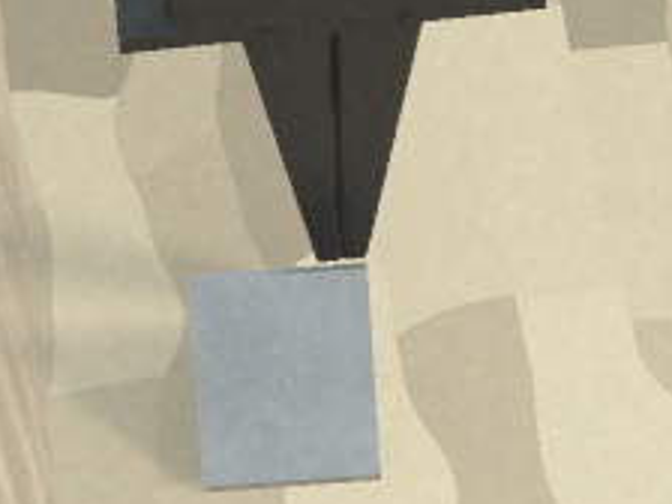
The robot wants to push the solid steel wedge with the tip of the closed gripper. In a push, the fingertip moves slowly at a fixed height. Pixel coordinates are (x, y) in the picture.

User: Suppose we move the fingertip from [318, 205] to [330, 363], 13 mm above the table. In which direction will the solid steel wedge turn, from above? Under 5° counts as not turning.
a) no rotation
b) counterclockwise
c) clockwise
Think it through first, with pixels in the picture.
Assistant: In the picture, it goes mostly down.
The center of mass is at [284, 374].
The push's line passes right of the center of mass.
Pushing down, right of the center of mass, turns it clockwise.
Answer: c
